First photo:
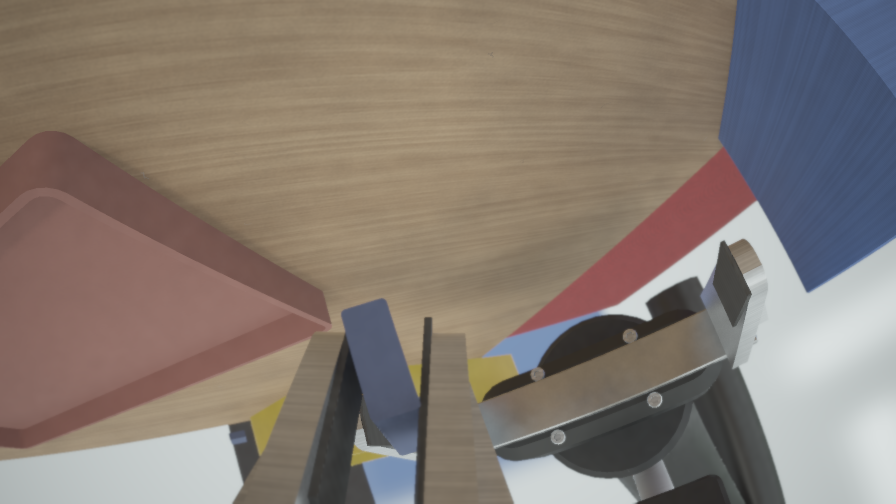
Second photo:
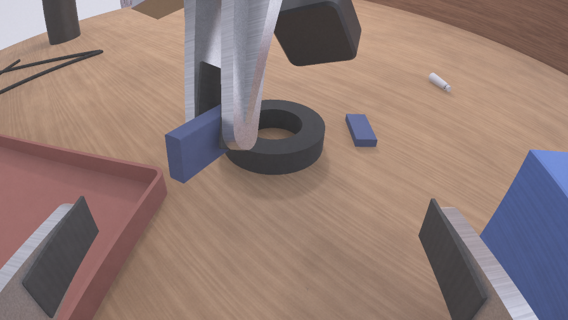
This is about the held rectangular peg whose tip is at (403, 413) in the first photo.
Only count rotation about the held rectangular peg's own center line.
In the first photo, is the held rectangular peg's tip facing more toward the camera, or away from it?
away

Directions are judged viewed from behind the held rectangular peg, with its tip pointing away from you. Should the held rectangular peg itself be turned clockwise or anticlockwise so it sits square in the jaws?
clockwise

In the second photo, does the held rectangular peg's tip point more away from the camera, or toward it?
toward

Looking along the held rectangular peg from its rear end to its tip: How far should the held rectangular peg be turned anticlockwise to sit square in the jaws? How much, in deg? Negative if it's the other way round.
-19.3

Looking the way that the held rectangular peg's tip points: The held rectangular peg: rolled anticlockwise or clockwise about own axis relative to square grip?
anticlockwise

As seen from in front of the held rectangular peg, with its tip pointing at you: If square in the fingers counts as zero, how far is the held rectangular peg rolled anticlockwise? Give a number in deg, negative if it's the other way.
-19.3
